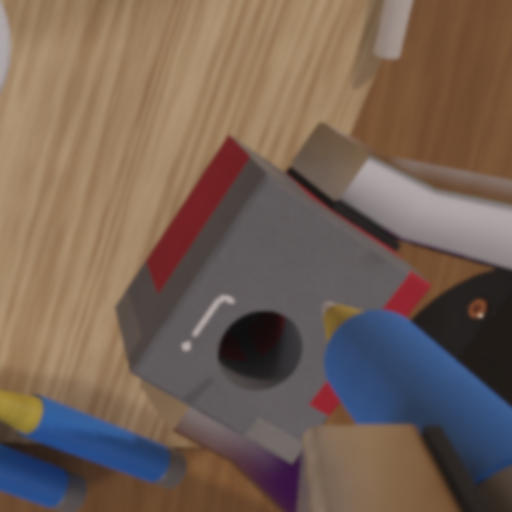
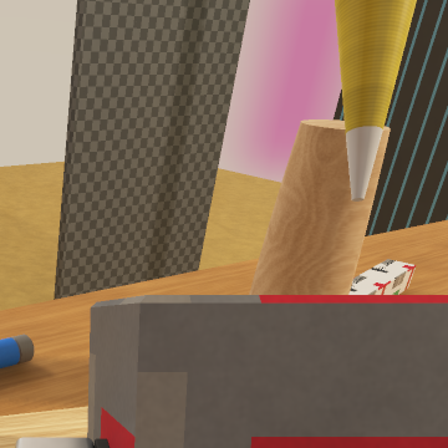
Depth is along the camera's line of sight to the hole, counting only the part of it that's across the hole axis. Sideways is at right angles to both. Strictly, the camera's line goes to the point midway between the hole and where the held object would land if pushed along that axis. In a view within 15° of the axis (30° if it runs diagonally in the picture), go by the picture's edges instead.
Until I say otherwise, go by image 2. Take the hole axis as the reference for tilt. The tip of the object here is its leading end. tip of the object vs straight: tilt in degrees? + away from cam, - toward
-8°
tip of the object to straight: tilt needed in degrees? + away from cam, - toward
+8°
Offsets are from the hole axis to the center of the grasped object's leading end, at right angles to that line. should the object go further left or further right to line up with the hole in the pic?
further left
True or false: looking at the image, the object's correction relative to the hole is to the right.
False
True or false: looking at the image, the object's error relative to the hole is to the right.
True
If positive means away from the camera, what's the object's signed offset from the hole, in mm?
+5.8 mm
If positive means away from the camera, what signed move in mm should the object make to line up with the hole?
-5.8 mm
